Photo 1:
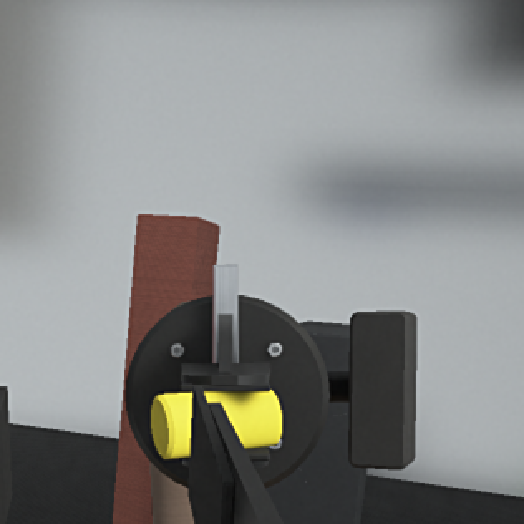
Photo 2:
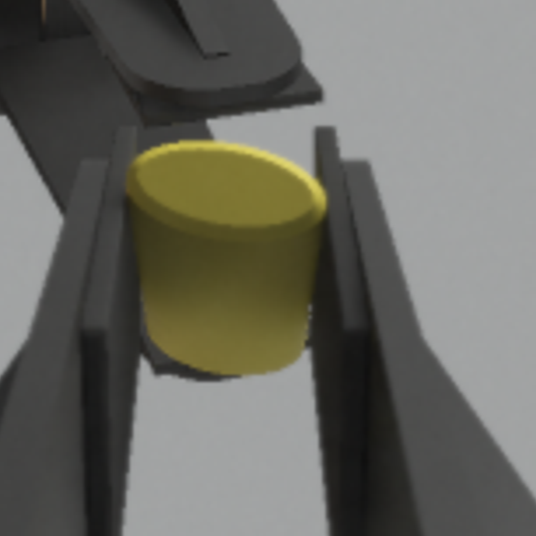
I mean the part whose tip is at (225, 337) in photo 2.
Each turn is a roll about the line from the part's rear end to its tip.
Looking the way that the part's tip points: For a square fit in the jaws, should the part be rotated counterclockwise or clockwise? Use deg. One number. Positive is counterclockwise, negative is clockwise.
10
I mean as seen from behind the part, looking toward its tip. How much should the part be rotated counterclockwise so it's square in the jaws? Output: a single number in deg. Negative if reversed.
10
